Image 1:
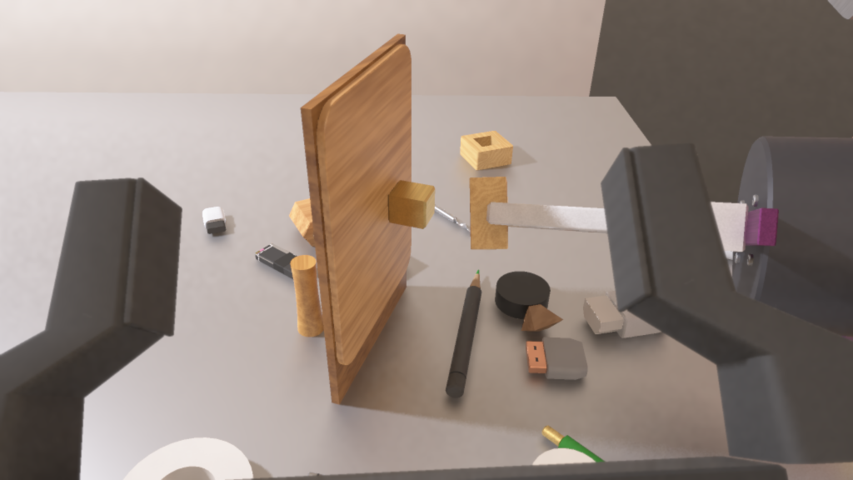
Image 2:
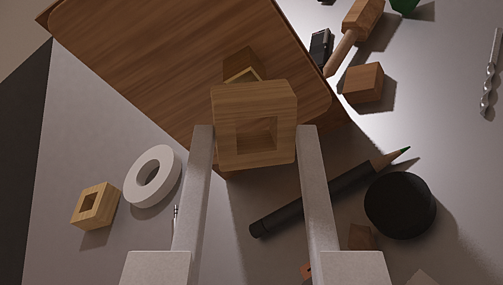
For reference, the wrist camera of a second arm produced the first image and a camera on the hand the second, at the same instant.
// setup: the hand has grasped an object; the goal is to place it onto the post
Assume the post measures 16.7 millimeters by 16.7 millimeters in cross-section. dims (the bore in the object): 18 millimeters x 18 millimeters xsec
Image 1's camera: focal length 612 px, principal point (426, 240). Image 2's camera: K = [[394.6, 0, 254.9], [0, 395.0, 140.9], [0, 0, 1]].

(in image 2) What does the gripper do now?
Tilt the object's tail end 7° left and 11° away from the camera, pivoting on its leading end. Turn it 33° counterclockwise, as seen from its tail end. Move the object 0.7 mm left. Then guide it straight on.
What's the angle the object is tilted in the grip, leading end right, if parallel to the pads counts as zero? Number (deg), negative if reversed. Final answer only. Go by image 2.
-10
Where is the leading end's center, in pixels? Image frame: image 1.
(472, 214)
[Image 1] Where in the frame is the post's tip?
(430, 207)
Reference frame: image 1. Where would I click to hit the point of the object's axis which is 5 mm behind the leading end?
(482, 214)
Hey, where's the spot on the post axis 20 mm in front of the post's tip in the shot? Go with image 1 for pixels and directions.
(467, 214)
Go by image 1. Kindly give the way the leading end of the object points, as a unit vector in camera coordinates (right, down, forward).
[-0.99, 0.02, 0.15]
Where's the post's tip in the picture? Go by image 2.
(246, 86)
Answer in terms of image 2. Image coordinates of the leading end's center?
(250, 115)
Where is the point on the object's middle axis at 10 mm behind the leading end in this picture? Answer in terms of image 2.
(253, 126)
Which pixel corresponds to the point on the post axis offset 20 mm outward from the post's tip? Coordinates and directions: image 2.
(248, 112)
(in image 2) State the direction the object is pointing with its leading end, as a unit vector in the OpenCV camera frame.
[-0.18, -0.56, 0.81]
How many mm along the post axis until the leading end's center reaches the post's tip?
22.4 mm
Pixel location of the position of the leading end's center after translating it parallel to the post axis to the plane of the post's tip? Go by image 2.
(247, 85)
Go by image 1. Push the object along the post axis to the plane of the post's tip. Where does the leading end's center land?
(431, 207)
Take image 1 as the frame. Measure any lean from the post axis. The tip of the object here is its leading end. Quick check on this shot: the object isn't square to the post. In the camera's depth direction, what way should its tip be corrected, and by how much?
Away from the camera, 6°
